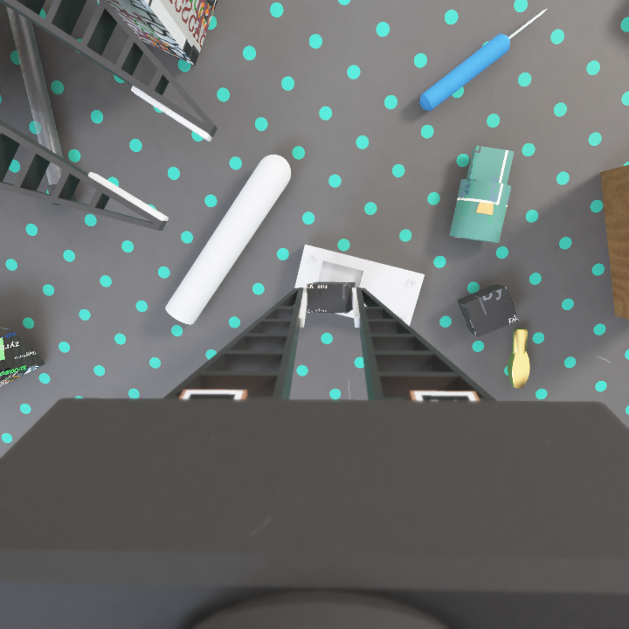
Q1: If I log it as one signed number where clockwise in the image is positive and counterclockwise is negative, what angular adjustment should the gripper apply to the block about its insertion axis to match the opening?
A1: 14.1°
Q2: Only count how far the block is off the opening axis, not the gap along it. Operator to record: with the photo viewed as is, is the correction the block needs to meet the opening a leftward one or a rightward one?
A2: Rightward
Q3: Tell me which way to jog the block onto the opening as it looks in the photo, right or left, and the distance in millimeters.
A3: Right, 1.6 millimeters
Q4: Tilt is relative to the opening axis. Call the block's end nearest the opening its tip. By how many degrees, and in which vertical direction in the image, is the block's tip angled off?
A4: 3.0° down
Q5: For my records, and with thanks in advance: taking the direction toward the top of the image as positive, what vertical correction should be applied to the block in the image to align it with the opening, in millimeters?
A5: +6.9 mm
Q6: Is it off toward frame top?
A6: No
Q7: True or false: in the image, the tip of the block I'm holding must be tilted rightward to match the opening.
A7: False
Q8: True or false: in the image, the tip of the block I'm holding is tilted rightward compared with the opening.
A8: True
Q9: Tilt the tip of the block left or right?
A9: Left
